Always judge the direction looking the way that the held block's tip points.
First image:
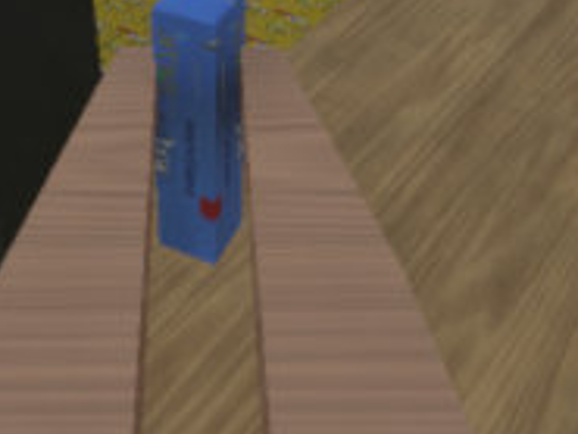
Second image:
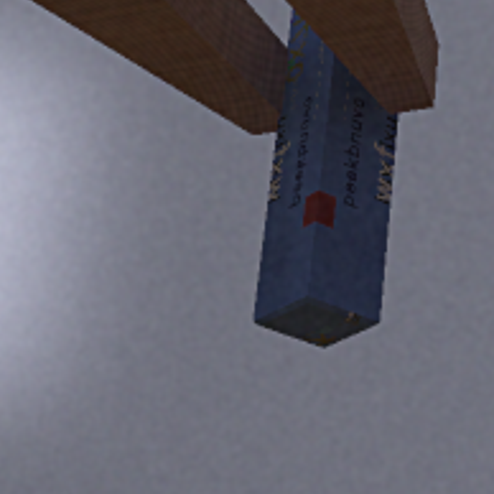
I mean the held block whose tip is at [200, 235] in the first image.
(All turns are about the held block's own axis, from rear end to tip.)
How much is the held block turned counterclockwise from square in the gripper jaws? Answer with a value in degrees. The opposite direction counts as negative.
-27

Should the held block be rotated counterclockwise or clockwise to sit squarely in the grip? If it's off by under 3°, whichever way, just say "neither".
counterclockwise
